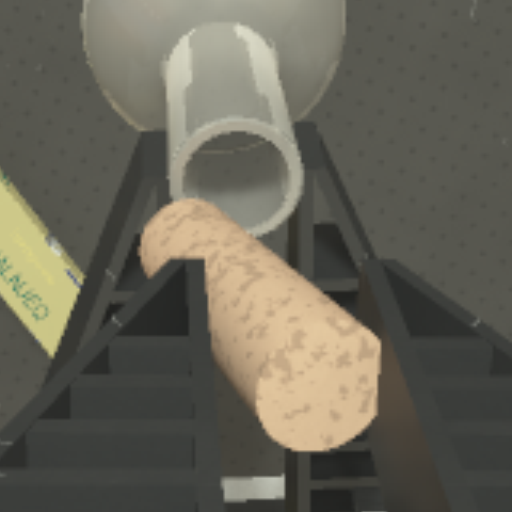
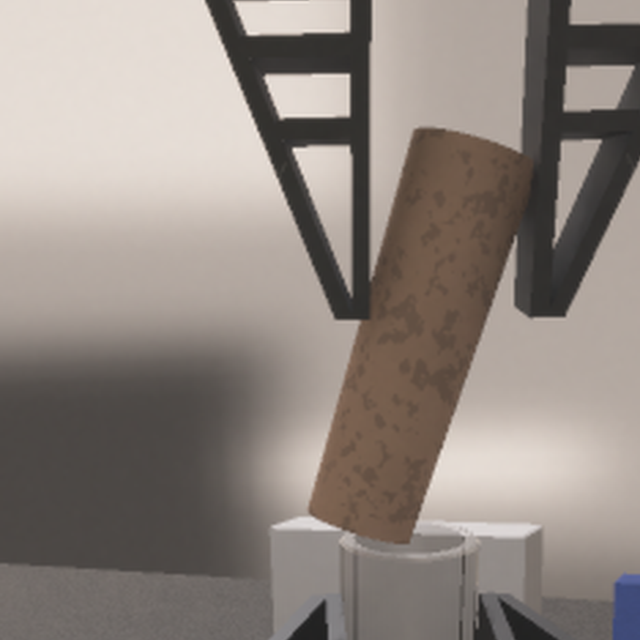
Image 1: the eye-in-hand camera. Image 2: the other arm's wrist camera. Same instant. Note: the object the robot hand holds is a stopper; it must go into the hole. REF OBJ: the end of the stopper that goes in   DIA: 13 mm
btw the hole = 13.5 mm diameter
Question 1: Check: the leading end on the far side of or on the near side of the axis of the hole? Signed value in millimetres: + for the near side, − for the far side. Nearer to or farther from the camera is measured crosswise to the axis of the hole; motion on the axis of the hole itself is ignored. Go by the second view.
+7.3

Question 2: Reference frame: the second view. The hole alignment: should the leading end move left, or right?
Right

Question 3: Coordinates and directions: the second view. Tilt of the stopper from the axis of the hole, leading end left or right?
Left

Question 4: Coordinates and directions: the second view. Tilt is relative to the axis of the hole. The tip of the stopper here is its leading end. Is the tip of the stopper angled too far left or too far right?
Too far left

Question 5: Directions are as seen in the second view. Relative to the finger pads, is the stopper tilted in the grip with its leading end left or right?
Left

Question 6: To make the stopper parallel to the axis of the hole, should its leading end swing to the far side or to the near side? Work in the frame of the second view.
Far side
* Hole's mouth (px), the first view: (236, 182)
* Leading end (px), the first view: (186, 246)
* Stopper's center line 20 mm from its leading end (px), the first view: (243, 304)
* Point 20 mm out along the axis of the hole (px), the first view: (246, 253)
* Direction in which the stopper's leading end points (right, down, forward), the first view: [-0.30, -0.34, 0.89]
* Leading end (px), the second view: (358, 525)
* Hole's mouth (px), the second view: (409, 537)
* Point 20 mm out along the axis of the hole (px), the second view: (412, 370)
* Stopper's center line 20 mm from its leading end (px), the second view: (412, 353)
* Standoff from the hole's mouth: 3.5 mm
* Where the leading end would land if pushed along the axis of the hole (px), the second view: (358, 555)
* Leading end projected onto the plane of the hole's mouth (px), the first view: (186, 234)
